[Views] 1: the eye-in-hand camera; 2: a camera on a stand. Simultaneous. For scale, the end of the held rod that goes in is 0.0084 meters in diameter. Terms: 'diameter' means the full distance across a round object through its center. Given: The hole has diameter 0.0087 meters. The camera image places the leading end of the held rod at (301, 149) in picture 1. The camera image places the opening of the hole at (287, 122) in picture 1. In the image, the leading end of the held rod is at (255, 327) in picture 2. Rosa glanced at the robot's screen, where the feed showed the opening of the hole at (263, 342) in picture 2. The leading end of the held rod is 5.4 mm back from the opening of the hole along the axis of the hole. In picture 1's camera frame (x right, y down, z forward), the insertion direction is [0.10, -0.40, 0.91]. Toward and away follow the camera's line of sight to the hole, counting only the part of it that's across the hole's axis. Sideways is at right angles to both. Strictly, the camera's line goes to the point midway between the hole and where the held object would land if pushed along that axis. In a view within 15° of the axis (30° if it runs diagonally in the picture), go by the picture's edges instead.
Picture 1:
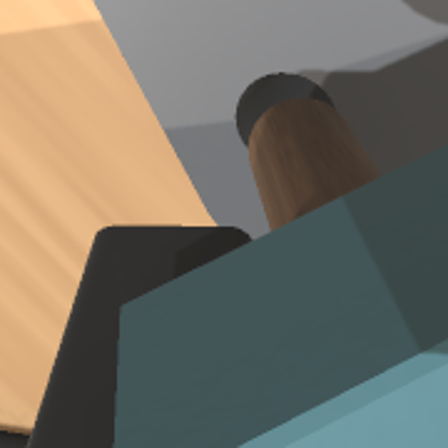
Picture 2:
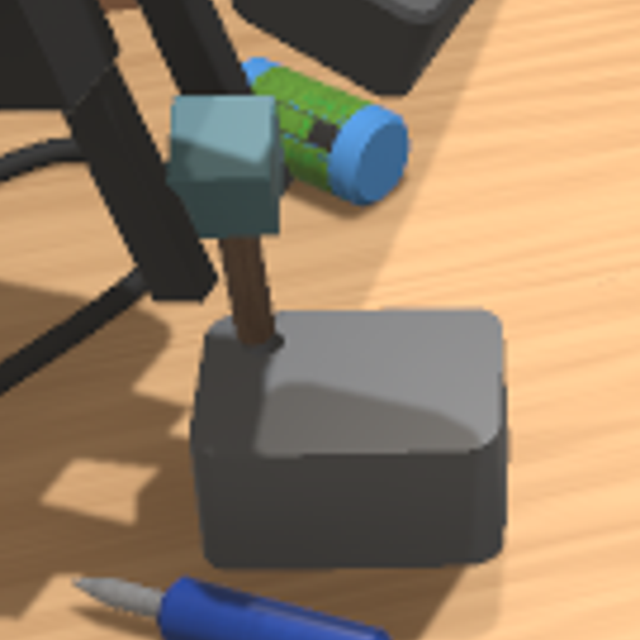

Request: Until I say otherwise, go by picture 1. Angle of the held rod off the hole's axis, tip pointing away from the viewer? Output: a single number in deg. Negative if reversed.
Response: 18
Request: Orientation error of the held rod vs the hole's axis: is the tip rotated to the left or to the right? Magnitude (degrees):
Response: 11° left
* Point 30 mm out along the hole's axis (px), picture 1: (180, 293)
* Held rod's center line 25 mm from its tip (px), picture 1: (343, 238)
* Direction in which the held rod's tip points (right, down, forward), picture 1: [-0.23, -0.24, 0.94]
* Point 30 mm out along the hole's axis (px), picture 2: (251, 224)
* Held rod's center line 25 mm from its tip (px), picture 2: (243, 262)
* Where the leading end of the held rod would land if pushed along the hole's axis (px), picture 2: (257, 348)
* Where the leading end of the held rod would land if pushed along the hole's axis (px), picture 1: (315, 124)
